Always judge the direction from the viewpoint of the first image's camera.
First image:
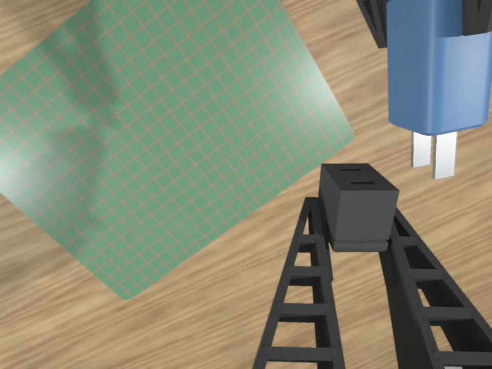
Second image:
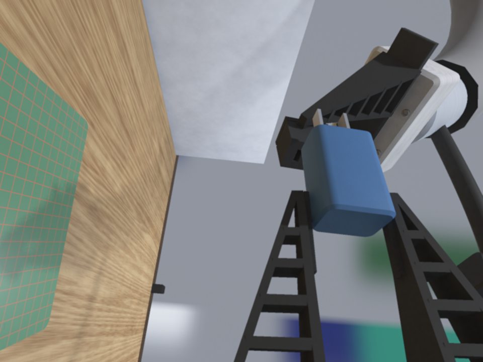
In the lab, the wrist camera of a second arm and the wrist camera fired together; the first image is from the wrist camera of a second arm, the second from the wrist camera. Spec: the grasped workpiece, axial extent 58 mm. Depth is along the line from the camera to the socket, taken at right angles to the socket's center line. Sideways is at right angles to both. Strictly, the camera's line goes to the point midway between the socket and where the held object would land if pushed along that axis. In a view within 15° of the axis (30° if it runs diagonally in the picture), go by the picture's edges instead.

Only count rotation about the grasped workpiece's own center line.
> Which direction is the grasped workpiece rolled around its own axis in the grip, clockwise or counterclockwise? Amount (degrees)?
clockwise, 10 degrees
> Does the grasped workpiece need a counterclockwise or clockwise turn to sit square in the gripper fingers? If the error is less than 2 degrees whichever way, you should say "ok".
counterclockwise
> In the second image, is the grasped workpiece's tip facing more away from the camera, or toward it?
away
